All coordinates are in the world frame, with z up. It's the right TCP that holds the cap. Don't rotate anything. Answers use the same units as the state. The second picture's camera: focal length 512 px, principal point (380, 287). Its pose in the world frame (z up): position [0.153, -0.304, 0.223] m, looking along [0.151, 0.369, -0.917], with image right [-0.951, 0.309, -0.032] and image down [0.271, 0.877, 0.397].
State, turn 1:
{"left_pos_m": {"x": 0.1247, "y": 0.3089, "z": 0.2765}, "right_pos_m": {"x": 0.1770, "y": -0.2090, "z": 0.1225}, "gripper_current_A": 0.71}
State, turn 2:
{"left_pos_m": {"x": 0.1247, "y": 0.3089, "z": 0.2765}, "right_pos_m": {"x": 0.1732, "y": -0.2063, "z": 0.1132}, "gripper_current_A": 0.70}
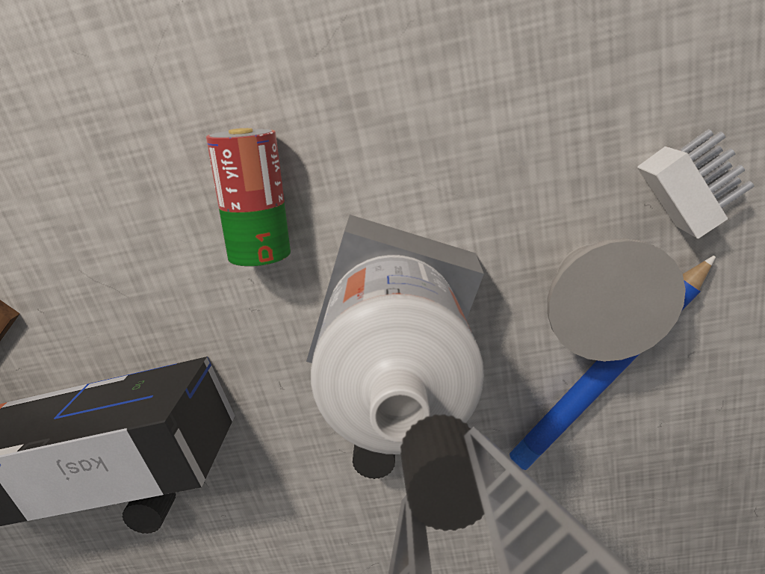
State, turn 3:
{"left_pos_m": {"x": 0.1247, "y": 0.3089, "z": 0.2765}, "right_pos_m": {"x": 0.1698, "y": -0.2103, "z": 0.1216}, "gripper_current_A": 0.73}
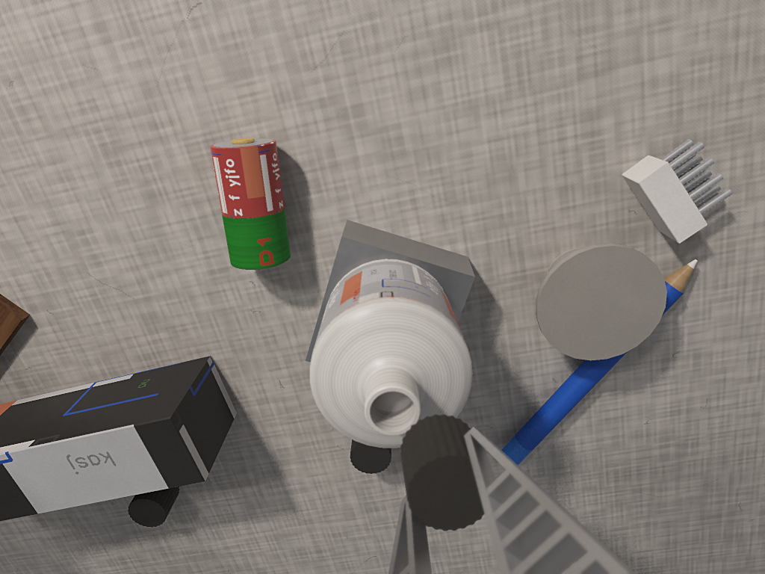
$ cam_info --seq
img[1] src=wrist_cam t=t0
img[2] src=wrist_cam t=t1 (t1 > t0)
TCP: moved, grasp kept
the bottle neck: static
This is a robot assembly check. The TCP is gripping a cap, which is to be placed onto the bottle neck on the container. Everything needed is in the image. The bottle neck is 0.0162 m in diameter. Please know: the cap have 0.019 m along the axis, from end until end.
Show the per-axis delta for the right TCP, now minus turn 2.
{"x": -0.0034, "y": -0.0040, "z": 0.0084}
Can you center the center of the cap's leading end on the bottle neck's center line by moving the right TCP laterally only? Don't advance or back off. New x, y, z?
{"x": 0.1798, "y": -0.2195, "z": 0.1214}
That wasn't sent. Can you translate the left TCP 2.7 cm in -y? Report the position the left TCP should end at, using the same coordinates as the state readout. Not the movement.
{"x": 0.1247, "y": 0.2819, "z": 0.2765}
